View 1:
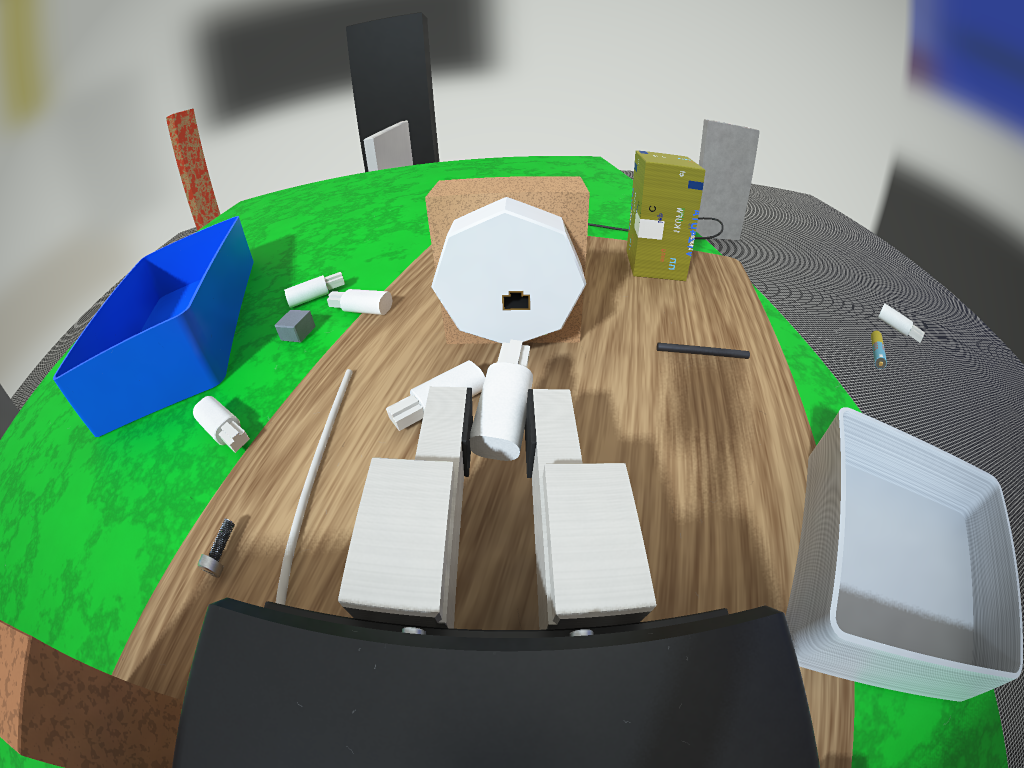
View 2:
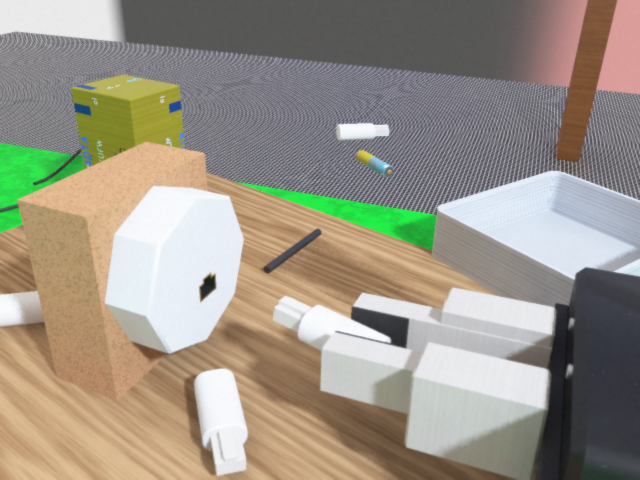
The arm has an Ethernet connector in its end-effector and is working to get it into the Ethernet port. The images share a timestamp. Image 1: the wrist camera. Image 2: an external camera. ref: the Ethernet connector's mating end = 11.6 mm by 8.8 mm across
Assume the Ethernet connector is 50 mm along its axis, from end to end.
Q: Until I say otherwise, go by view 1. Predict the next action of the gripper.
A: Swing the Ethernet connector's tail end 7° right and 6° closer to the camera, pivoting on its tip. Roll it 4° counterclockwise, as seen from its tail end. Move the Ethernet connector 0.8 mm left and 0.6 mm closer to the camera. Then guide it straight in.
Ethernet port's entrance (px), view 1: [516, 302]
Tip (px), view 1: [516, 349]
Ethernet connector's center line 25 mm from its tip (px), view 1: [506, 393]
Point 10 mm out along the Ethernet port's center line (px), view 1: [515, 313]
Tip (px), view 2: [280, 308]
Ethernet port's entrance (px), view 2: [207, 287]
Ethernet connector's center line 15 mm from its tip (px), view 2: [308, 321]
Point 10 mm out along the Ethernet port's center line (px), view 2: [226, 292]
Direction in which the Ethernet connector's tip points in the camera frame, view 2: [-0.84, -0.35, 0.41]
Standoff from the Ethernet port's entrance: 37.8 mm
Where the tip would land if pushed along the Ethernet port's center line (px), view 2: [208, 287]
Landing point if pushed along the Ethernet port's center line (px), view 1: [517, 303]

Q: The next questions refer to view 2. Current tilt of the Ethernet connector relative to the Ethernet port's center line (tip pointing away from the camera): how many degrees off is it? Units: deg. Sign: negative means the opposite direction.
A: +3

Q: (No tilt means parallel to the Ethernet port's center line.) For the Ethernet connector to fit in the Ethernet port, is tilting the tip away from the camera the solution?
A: No
